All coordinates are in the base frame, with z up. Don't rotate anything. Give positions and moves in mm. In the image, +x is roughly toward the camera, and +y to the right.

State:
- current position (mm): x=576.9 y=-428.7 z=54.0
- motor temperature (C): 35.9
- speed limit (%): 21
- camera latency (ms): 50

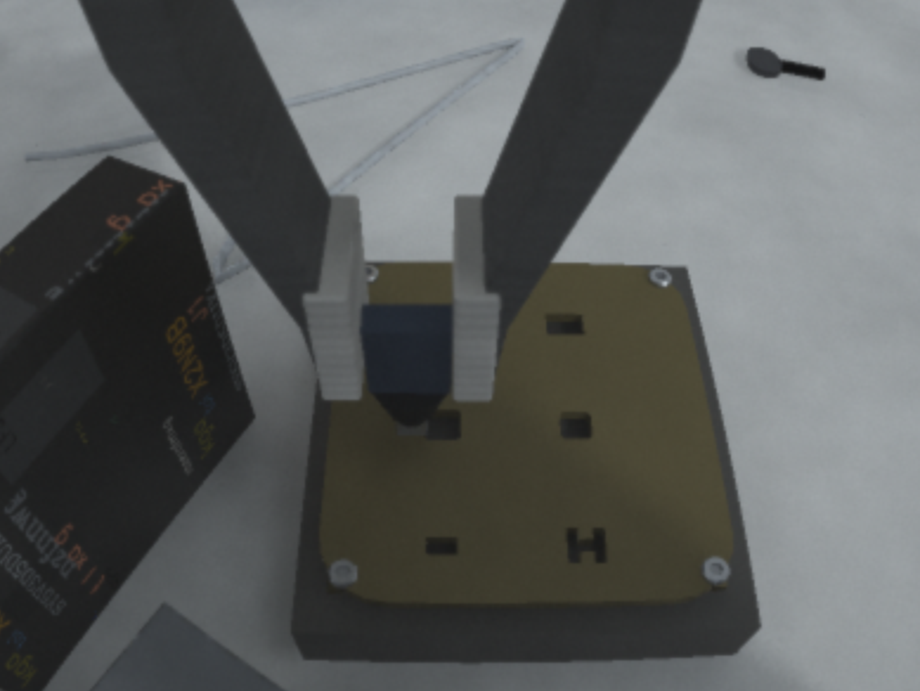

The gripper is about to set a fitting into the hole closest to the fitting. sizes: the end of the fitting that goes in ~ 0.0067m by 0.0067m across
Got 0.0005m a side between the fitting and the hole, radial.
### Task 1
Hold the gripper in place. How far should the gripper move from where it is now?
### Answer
x=0.0 y=0.0 z=0.0
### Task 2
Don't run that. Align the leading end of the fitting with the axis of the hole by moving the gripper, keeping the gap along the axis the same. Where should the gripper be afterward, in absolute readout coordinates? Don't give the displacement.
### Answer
x=578.1 y=-422.1 z=54.0
